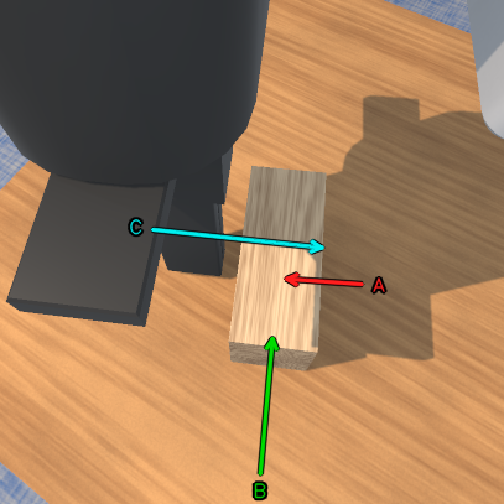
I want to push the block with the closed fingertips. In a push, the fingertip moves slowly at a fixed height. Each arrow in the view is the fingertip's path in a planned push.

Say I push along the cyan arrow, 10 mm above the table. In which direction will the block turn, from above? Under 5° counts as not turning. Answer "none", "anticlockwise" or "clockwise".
clockwise
